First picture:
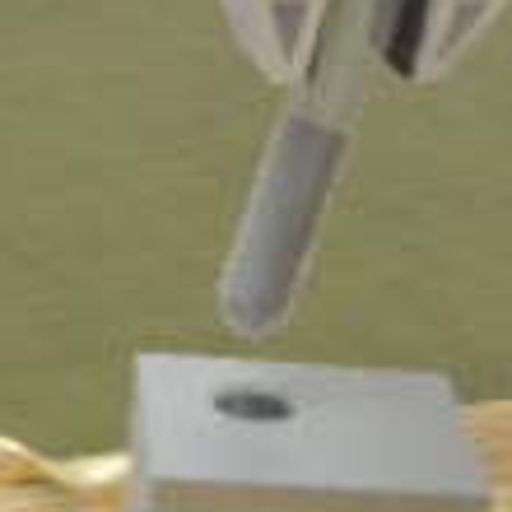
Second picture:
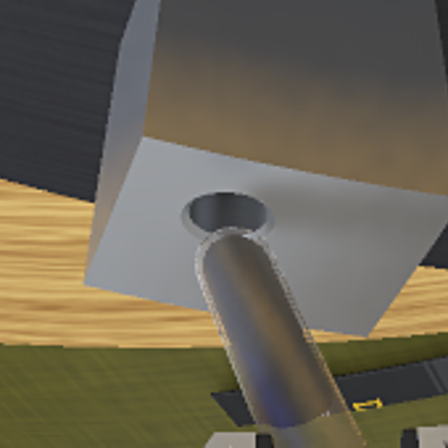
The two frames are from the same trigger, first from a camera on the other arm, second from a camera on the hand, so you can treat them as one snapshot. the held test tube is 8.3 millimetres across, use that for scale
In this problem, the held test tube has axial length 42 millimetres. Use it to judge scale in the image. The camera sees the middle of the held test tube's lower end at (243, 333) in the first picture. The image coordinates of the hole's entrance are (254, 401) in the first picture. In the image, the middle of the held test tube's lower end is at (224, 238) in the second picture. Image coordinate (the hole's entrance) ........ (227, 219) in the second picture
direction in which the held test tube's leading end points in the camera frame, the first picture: [-0.37, 0.88, 0.29]
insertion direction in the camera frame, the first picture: [-0.15, 0.83, 0.53]
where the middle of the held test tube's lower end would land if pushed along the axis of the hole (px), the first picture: (238, 384)
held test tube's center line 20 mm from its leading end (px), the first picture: (304, 161)
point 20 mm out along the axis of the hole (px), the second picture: (221, 365)
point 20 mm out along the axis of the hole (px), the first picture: (272, 230)
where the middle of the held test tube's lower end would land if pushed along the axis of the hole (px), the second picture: (226, 195)
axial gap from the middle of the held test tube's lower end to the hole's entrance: 6 mm

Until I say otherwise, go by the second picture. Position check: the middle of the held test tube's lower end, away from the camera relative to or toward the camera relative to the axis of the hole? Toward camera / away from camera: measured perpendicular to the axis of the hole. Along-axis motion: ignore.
toward

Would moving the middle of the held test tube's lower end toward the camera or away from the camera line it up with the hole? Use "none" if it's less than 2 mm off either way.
away

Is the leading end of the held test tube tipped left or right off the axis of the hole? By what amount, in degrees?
left, 17.6°

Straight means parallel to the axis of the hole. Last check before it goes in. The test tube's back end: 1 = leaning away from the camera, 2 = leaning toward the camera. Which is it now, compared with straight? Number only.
2

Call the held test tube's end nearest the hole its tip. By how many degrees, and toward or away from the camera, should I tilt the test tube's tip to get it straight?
7.1 degrees, toward the camera.
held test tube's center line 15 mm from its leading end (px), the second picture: (267, 339)
